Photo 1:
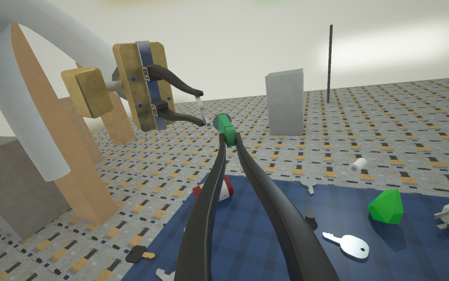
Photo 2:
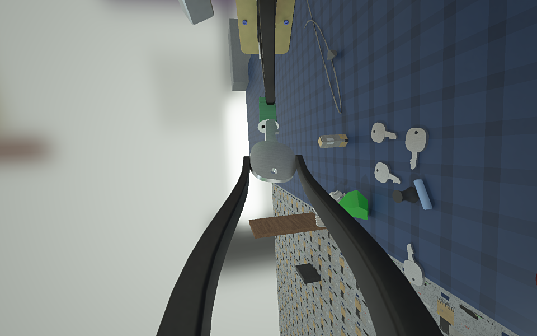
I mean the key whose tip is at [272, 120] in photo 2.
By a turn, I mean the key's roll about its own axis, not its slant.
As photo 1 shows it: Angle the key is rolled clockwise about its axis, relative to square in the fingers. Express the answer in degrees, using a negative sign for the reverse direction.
-10.8
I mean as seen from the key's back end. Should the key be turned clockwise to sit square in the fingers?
no
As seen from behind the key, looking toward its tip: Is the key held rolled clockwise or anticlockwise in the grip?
clockwise
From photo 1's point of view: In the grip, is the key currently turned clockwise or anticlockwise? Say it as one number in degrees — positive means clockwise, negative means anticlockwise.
-10.8
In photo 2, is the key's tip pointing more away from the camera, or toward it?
away
